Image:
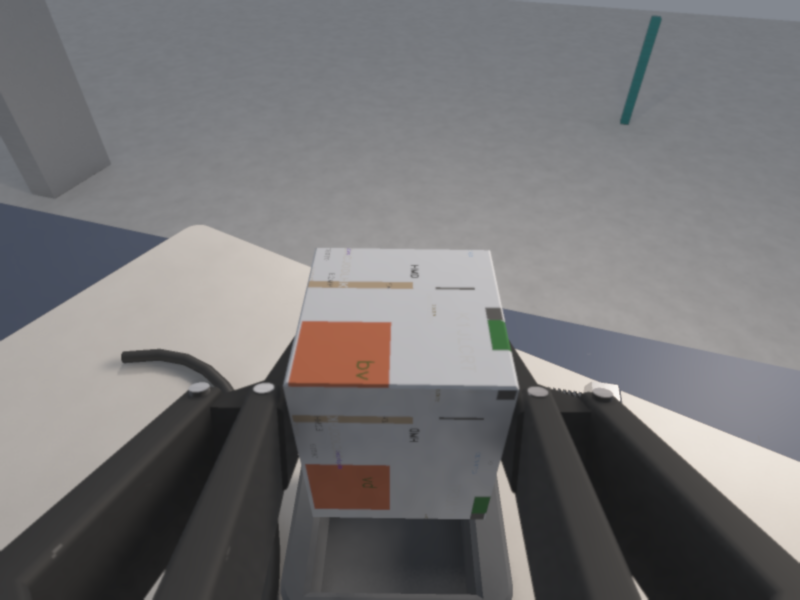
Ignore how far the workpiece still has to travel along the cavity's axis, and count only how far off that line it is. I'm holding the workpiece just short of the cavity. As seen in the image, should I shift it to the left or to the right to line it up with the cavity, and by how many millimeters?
To the left, 1.8 mm
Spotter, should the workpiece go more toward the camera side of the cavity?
Yes
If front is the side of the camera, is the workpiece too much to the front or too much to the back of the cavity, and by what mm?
Too much to the back, 7.3 mm.
